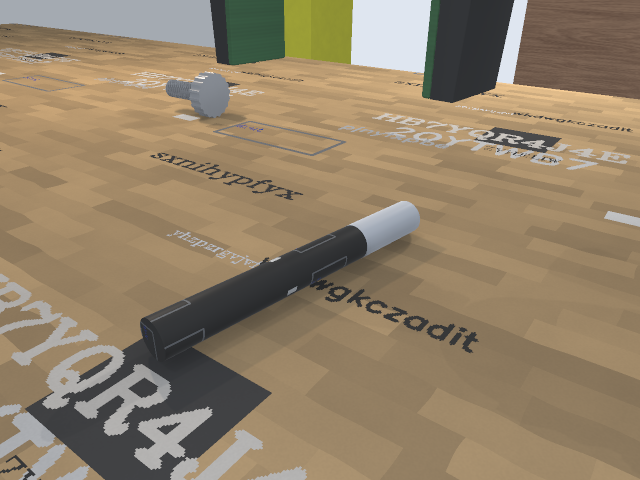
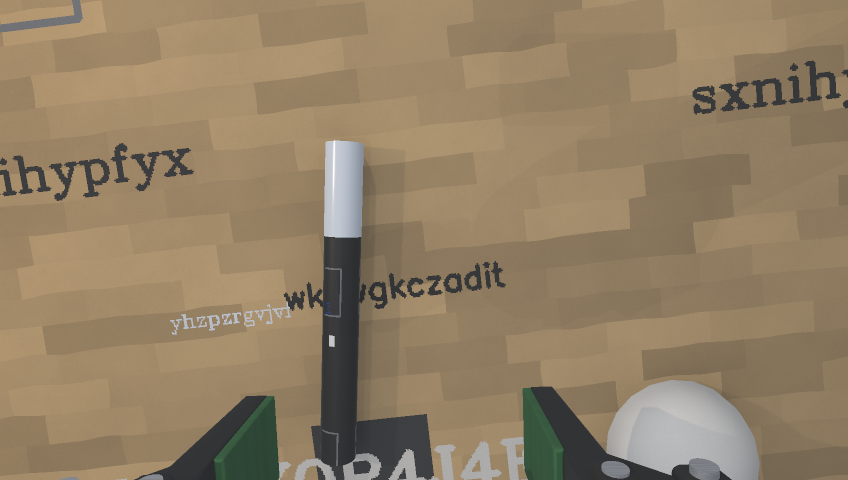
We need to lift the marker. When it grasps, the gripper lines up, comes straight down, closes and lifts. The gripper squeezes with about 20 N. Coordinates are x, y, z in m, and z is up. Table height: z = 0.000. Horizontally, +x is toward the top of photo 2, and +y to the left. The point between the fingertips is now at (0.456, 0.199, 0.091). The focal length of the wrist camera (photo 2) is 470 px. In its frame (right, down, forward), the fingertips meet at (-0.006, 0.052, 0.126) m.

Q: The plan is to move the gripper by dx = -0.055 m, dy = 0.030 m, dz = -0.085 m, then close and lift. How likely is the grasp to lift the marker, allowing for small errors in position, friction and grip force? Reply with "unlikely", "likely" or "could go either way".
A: likely

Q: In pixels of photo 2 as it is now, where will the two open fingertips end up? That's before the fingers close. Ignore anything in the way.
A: (273, 459) and (417, 455)

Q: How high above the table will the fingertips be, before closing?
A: 0.005 m
